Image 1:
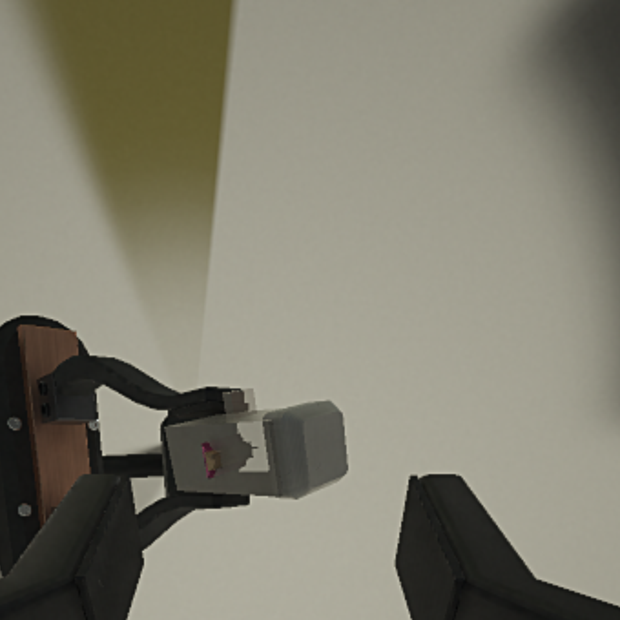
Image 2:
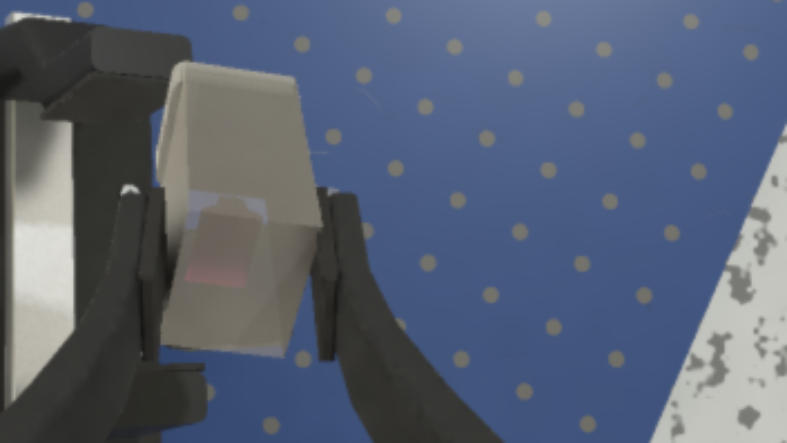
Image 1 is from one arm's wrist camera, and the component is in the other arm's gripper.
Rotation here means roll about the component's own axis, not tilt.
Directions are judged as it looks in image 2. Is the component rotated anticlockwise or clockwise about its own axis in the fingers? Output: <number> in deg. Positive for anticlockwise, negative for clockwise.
-11
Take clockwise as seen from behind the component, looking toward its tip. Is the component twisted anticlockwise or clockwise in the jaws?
clockwise
